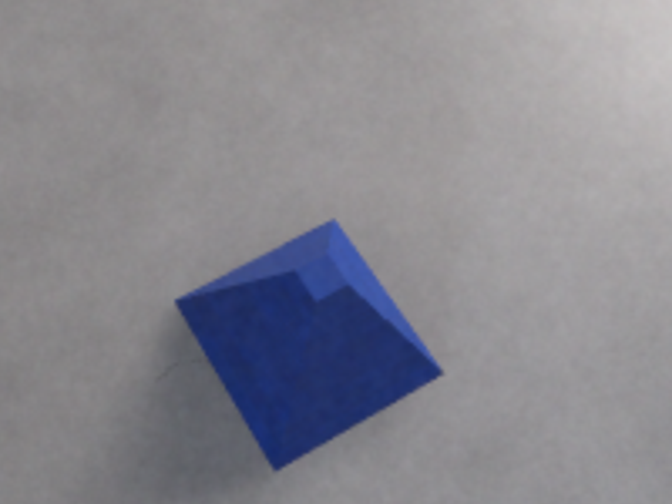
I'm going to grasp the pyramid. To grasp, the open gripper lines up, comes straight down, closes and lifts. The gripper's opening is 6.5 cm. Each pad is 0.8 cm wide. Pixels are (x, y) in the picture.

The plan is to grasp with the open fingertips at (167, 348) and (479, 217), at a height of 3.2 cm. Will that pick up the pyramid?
No.
